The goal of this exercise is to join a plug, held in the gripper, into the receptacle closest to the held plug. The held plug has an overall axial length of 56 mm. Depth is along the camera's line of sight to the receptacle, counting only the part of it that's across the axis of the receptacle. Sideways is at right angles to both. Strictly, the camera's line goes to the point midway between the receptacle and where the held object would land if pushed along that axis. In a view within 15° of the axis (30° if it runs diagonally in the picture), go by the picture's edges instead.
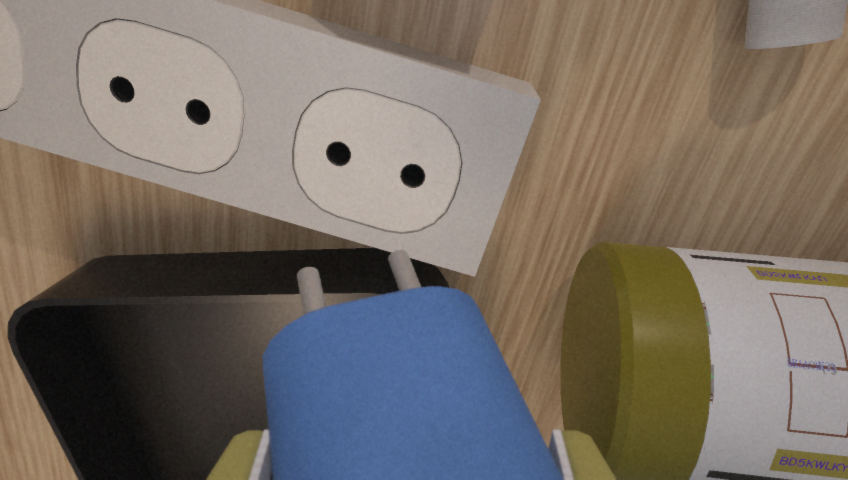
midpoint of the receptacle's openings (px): (375, 165)
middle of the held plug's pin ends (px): (353, 263)
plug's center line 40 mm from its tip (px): (405, 444)
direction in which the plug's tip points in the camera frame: [-0.30, -0.66, 0.69]
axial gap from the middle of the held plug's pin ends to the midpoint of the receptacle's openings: 27.1 mm
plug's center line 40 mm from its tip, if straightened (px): (287, 399)
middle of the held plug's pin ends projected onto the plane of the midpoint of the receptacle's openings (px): (377, 214)
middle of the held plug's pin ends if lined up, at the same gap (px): (350, 204)

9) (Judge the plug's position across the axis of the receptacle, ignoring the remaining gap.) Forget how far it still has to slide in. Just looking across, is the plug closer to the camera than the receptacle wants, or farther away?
farther away

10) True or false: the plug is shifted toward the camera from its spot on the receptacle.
False

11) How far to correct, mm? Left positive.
6.4 mm

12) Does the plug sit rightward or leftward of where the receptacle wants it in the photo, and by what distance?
Rightward, 6.4 mm

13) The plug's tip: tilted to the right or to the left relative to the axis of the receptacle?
left

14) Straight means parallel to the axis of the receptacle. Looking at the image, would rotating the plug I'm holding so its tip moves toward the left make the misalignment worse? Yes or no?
Yes

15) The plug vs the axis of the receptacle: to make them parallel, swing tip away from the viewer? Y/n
yes

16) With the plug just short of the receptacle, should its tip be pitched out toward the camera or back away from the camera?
Back away from the camera

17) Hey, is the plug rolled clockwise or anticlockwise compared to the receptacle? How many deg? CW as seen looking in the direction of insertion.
anticlockwise, 15°
